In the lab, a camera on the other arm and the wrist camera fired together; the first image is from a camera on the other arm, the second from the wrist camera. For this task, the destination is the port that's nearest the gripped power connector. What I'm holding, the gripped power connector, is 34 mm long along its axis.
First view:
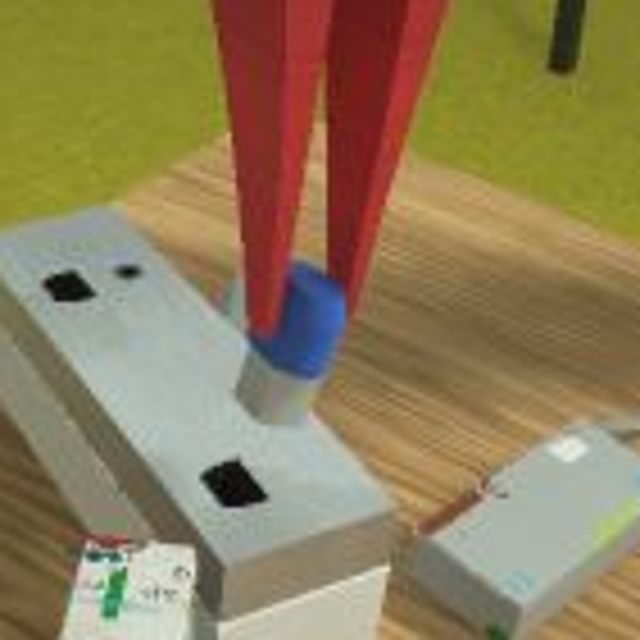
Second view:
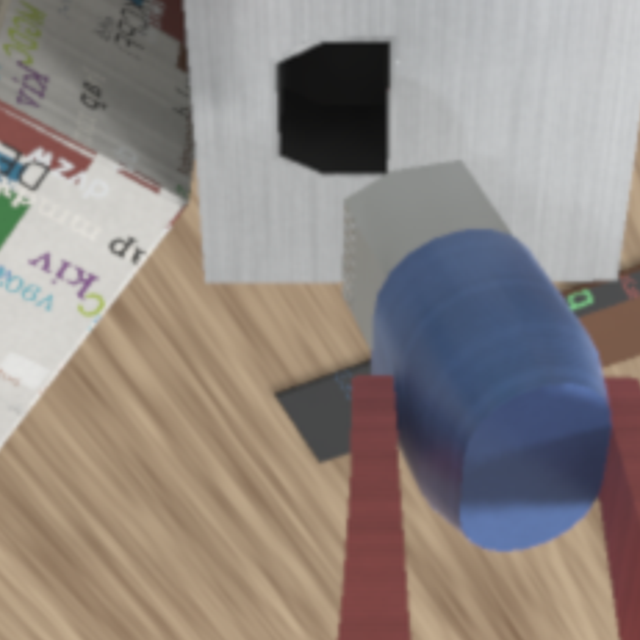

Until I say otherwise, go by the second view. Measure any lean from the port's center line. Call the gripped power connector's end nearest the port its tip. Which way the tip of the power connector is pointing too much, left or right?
It points too much to the left.
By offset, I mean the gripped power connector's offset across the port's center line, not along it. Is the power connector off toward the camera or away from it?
away
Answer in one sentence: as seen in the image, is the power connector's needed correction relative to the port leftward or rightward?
Its needed correction is leftward.
